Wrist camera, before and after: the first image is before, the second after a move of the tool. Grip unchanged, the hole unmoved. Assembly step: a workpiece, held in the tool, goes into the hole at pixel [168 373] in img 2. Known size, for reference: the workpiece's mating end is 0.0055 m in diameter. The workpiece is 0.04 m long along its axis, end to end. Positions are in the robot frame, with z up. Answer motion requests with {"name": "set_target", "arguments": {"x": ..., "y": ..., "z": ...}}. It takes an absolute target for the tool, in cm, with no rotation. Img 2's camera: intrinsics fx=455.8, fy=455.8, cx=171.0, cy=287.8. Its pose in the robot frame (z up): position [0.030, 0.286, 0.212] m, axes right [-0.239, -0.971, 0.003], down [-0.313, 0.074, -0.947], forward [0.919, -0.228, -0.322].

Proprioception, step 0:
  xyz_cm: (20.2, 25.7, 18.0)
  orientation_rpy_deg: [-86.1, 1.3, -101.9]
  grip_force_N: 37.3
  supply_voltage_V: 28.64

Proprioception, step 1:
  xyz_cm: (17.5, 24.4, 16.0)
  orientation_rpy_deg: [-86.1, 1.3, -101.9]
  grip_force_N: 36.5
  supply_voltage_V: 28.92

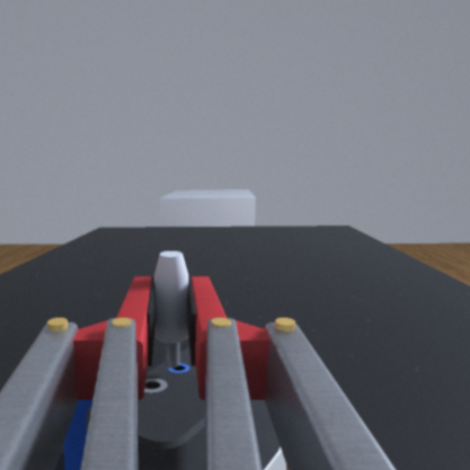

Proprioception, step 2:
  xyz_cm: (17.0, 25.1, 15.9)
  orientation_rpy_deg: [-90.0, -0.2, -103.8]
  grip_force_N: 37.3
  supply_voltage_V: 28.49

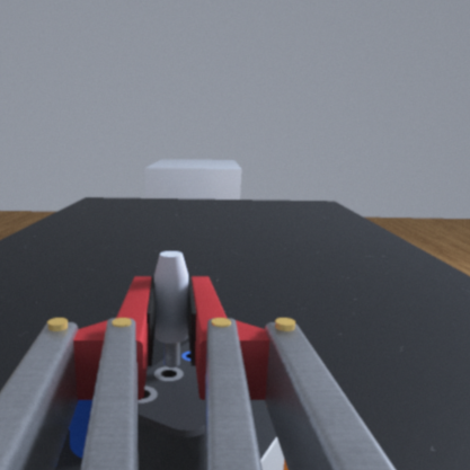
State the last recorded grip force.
37.3 N
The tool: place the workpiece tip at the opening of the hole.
{"name": "set_target", "arguments": {"x": 17.0, "y": 25.2, "z": 15.6}}
